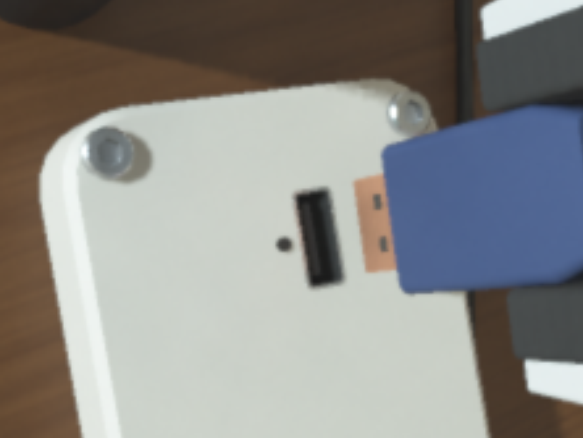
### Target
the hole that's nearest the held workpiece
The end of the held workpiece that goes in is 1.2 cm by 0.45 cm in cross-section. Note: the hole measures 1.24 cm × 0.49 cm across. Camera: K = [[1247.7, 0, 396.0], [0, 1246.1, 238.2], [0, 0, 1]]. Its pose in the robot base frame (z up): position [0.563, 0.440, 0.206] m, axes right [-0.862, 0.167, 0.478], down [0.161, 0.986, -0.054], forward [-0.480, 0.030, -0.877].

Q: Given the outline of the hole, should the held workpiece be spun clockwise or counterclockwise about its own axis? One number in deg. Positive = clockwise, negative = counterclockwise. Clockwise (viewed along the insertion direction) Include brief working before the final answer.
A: Across its tip, its midline runs from (367, 178) to (379, 271)
Matched to the hole, that would run from (365, 178) to (381, 271)
So it's rolled about 3° clockwise
Answer: -3
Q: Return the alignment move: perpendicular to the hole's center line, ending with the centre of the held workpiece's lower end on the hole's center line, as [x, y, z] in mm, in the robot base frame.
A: [4.1, 0.6, 0.0]
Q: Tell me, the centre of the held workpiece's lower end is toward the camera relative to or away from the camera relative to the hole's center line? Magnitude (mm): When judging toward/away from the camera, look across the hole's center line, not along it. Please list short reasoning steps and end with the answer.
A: Tip at (373, 225), hole at (319, 237)
Gap along the axis ≈ 8.0 mm
Pushed straight in, it lands at (345, 228)
Its miss has a component of 27.7 px away from the camera
Scale that way ≈ 6.78 px/mm
Offset = 27.7 / 6.78 = 4.1 mm
Answer: away, 4.1 mm
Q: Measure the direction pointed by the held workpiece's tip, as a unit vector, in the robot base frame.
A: [0.04, 0.02, -1.00]
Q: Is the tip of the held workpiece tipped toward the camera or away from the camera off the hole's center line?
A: toward
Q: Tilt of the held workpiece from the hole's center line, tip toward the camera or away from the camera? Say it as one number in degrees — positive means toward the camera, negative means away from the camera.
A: 2
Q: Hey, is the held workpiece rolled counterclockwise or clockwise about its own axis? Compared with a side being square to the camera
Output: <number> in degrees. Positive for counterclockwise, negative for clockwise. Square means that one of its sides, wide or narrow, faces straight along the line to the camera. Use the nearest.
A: -2
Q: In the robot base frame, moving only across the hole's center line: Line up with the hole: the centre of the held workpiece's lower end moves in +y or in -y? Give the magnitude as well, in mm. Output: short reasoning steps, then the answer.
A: Move down in the image ≈ 0.7 mm, along [0.04, 1.00, 0.00]
Move away from the camera ≈ -4.1 mm, along [-1.00, 0.04, 0.00]
y: 0.7 × 1.0 + -4.1 × 0.04 = 0.5 mm
Answer: +y, 0.5 mm
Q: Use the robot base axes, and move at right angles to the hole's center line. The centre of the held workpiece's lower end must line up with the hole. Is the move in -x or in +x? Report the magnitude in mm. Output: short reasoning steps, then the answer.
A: Move down in the image ≈ 0.7 mm, along [0.04, 1.00, 0.00]
Move away from the camera ≈ -4.1 mm, along [-1.00, 0.04, 0.00]
x: 0.7 × 0.04 + -4.1 × -1.0 = 4.1 mm
Answer: +x, 4.1 mm
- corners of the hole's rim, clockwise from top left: (294, 194), (327, 189), (343, 280), (310, 287)
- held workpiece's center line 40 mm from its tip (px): (569, 191)
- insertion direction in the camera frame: [-0.48, 0.05, 0.88]
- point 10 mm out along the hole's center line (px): (353, 233)
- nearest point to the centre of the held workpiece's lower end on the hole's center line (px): (345, 234)
